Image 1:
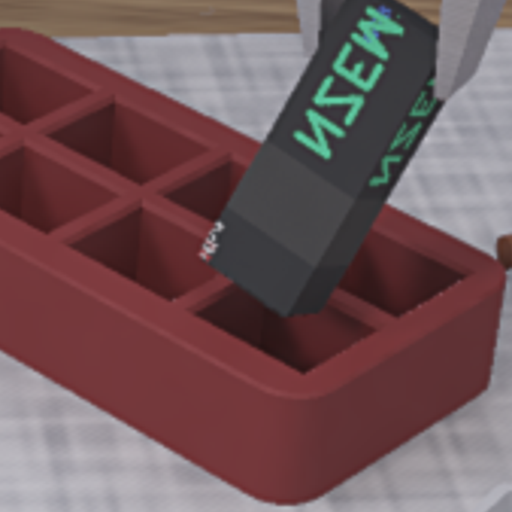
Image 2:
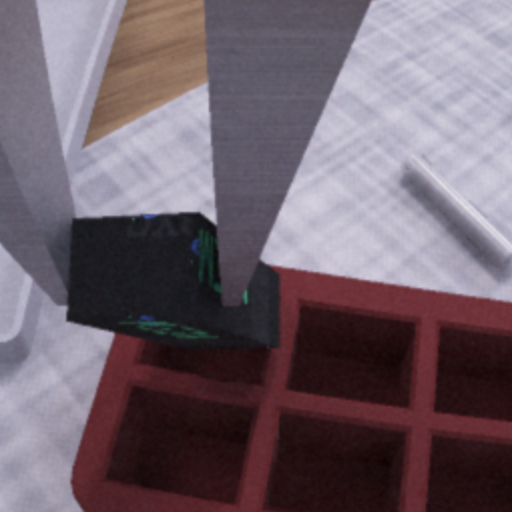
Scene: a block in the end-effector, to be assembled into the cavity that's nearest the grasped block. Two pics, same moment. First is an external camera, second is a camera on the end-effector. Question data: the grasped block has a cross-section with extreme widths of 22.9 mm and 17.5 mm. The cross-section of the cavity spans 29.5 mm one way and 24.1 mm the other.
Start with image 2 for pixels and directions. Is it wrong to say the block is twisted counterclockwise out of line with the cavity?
No
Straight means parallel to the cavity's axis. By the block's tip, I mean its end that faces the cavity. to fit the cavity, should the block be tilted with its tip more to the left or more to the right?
left
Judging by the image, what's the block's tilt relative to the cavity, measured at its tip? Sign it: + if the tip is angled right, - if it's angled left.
16°
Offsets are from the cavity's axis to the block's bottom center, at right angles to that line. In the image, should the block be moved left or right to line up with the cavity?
Left
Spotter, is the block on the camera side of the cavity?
No
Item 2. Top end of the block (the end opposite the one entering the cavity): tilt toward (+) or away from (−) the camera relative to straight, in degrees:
24°
